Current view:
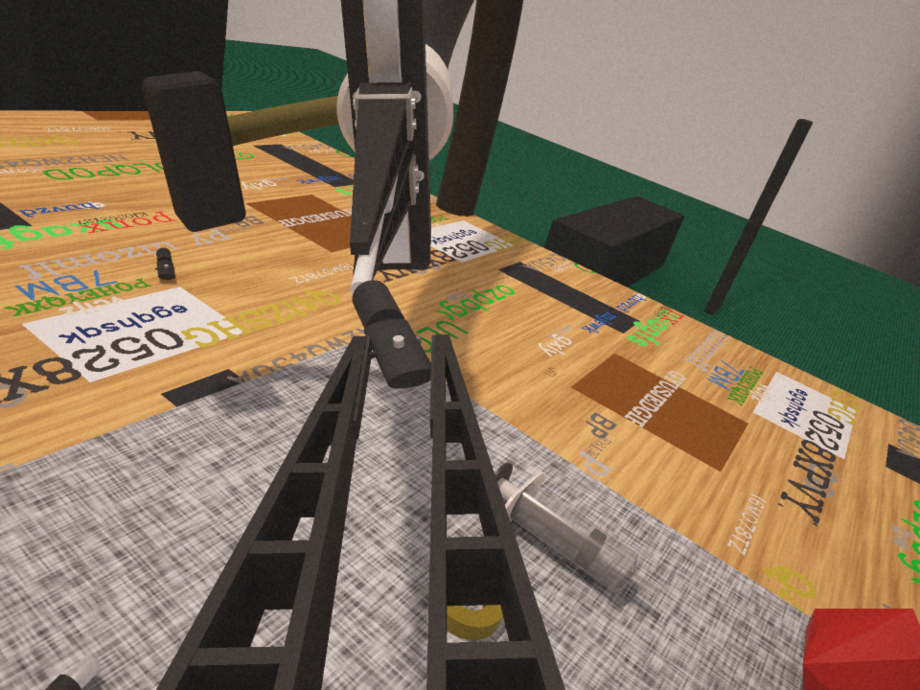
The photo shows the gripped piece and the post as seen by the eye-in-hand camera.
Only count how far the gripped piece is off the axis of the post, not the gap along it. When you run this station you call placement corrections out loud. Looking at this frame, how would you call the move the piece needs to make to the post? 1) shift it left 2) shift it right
1
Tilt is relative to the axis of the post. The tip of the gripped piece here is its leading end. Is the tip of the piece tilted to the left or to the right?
The tip is tilted to the left.
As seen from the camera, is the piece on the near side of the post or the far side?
near
